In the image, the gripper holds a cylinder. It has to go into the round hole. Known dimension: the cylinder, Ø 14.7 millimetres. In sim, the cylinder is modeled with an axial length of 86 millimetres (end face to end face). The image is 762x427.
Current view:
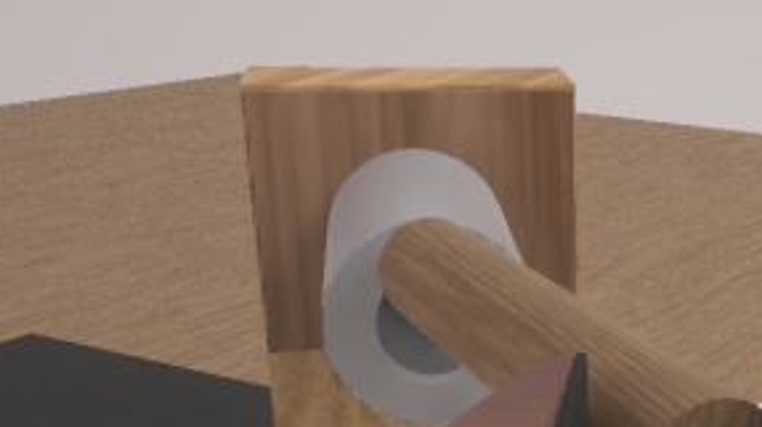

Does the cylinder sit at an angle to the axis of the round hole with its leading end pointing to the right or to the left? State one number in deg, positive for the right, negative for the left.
-15
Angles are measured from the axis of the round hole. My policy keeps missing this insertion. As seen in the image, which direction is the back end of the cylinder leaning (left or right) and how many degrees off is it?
Right, 15 degrees
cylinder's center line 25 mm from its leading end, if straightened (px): (440, 321)
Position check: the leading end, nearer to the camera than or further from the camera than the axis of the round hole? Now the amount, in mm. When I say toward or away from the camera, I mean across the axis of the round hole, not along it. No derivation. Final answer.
nearer, 12.7 mm
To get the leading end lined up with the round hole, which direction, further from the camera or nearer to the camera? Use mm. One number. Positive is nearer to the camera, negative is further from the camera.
-12.7
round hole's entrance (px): (432, 325)
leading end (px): (430, 269)
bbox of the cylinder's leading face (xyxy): [378, 217, 481, 321]
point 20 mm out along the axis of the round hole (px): (439, 367)
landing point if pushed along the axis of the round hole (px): (426, 243)
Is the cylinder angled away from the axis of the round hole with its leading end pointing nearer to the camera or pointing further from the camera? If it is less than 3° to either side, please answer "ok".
ok
